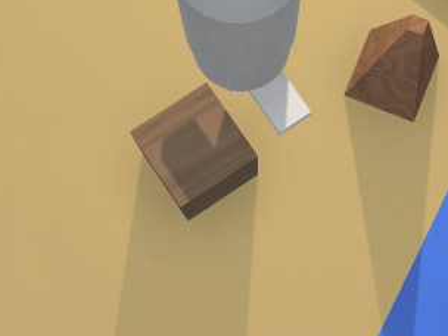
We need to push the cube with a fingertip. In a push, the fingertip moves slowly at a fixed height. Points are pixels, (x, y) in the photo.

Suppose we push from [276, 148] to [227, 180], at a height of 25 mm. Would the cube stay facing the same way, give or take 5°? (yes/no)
no
